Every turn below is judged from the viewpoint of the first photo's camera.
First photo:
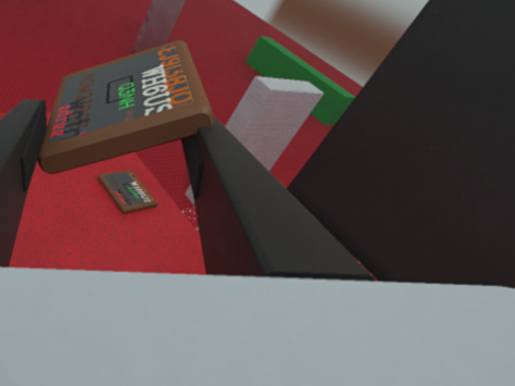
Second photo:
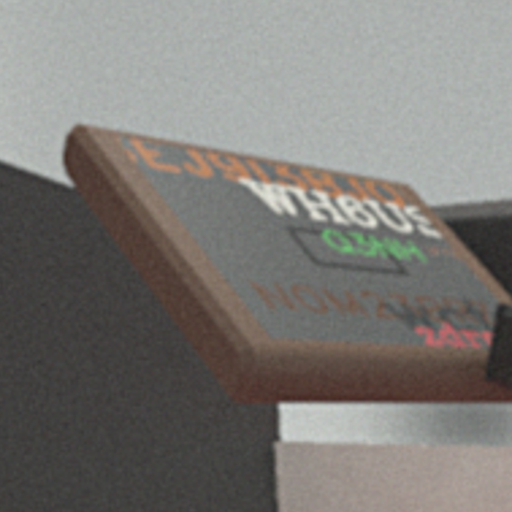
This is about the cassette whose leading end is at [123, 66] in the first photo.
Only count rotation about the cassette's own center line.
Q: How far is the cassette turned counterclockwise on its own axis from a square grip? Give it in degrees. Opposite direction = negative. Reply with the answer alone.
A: 21

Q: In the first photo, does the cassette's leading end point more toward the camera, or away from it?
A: Away
